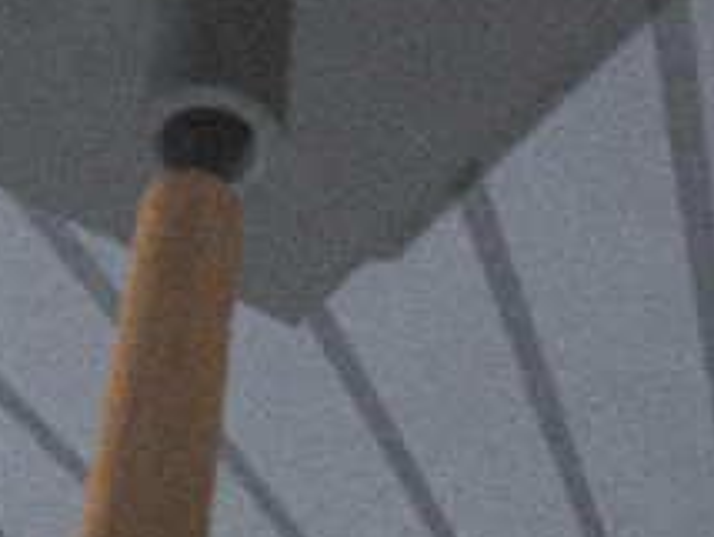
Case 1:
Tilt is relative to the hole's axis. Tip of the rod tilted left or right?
Right

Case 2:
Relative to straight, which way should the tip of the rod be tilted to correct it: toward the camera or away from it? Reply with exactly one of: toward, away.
toward

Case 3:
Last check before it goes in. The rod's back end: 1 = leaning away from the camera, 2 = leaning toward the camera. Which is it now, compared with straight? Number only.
2

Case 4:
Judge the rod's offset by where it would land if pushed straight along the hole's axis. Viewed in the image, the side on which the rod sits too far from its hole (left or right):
Left

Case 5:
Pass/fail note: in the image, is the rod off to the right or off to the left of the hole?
Off to the left

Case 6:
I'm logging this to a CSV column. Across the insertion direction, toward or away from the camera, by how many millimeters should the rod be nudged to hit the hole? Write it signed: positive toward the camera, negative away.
-2
